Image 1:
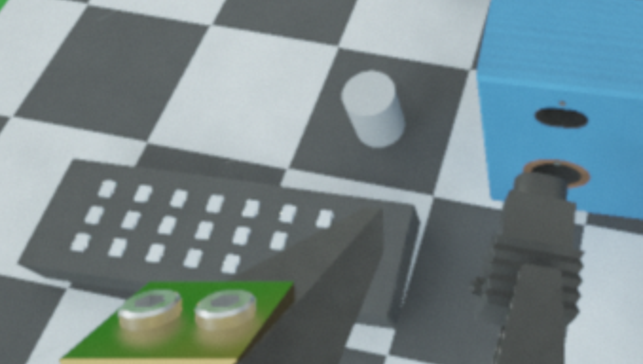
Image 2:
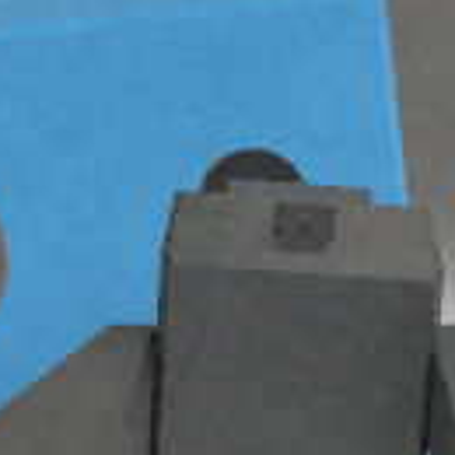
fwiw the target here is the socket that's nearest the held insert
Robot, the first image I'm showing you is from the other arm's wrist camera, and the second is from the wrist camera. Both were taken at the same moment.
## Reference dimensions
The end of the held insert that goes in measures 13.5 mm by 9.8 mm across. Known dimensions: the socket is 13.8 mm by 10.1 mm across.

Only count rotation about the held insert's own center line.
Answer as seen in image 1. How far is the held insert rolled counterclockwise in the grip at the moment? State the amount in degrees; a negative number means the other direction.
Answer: -4.2
